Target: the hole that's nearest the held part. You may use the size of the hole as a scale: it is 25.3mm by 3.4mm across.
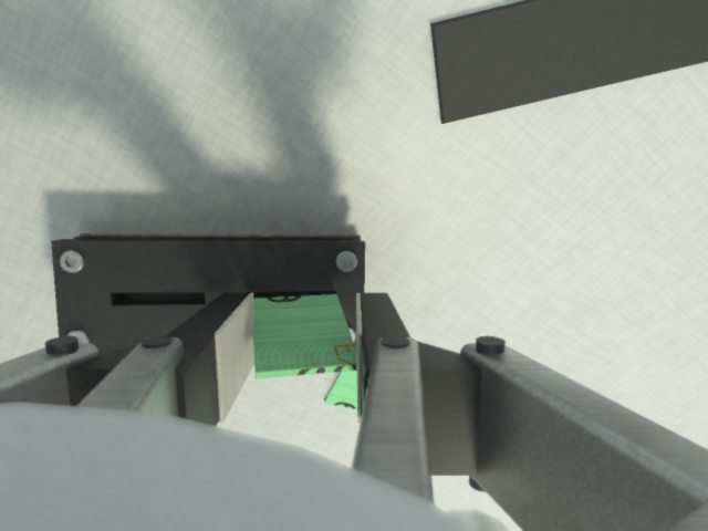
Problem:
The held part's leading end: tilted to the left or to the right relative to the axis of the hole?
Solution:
Left
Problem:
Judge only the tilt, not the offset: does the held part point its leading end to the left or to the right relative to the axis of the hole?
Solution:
Left
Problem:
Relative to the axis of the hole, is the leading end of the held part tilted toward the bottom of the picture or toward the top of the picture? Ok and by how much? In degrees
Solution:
Up, 19°
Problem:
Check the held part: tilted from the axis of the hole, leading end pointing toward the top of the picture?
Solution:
Yes
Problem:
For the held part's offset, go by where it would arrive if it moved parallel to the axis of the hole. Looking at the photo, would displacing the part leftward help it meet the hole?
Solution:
Yes
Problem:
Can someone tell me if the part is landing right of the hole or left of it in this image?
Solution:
It's landing right of it.
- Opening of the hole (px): (291, 297)
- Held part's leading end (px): (294, 299)
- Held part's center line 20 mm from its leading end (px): (302, 340)
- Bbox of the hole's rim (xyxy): [246, 291, 335, 304]
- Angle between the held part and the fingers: 21°
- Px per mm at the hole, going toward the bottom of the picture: 3.4
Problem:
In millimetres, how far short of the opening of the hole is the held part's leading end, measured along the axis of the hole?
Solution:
Unclear from nearly end-on: probably 0 to 6 mm. A look from the side would settle it.
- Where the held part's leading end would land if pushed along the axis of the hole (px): (294, 297)
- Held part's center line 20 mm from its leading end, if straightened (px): (292, 315)
